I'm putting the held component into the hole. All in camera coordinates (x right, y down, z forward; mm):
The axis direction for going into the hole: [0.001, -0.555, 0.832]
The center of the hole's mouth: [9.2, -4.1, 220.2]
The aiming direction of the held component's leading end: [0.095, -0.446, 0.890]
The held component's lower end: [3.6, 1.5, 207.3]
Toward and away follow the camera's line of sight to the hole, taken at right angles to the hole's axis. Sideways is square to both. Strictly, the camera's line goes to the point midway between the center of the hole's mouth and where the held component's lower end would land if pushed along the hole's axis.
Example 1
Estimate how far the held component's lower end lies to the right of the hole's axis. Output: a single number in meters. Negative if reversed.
-0.0054

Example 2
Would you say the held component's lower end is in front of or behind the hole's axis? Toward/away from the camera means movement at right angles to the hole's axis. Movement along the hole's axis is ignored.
In front

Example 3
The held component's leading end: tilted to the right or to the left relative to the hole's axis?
Right

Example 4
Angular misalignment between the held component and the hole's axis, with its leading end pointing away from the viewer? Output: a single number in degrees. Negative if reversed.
7
